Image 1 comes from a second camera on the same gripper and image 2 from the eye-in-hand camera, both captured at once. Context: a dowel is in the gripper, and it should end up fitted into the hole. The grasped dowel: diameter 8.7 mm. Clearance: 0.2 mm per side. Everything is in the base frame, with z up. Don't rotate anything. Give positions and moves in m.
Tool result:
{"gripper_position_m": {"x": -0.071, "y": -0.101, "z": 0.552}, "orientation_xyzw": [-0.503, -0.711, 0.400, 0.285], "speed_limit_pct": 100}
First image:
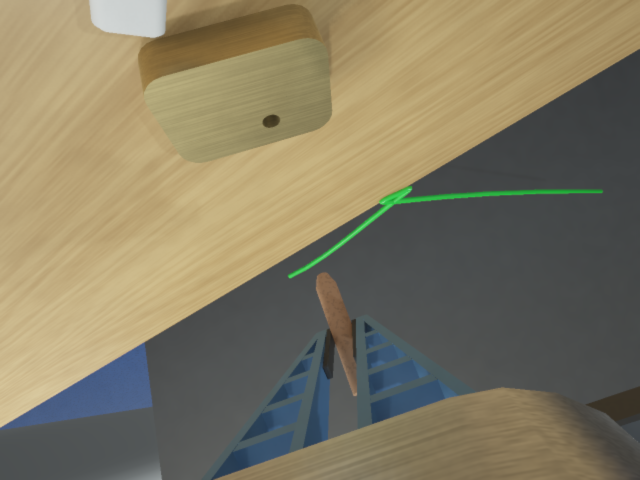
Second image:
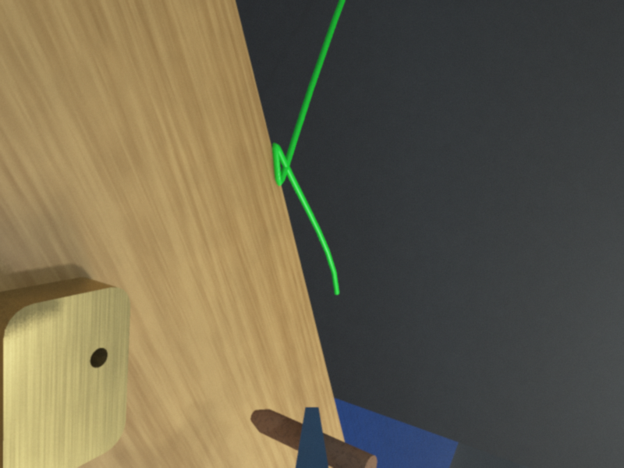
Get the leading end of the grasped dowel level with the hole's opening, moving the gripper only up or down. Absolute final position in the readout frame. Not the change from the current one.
{"x": -0.071, "y": -0.101, "z": 0.469}
